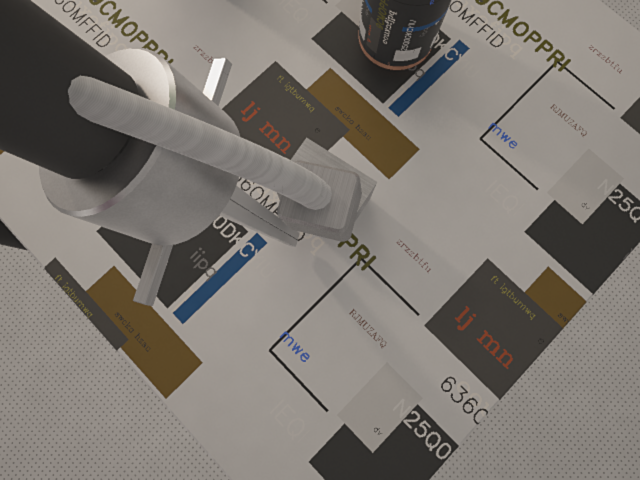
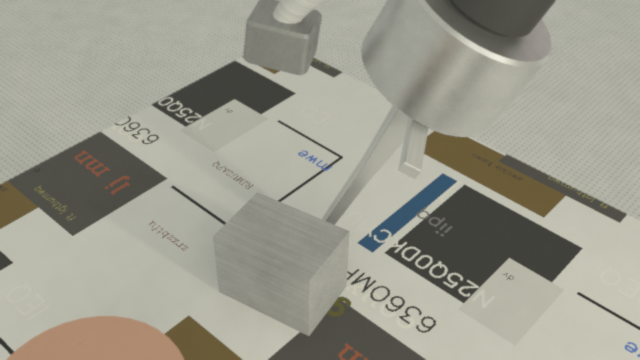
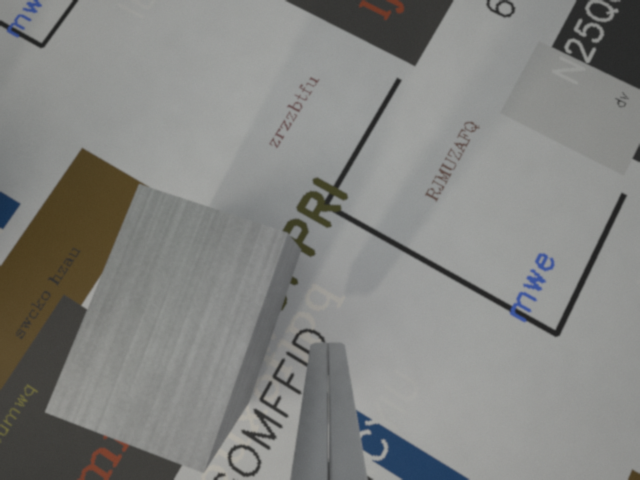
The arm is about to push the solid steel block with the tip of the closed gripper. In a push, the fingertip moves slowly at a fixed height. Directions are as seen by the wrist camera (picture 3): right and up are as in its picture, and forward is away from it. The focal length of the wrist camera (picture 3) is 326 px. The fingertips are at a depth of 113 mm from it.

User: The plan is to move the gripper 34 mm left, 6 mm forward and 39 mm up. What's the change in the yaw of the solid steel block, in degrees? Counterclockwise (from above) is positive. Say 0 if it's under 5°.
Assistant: 29

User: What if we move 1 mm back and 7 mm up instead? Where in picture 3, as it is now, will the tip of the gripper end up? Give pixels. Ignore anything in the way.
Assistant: (327, 329)

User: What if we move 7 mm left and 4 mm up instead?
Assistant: (308, 335)

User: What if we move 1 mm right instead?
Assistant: (330, 348)
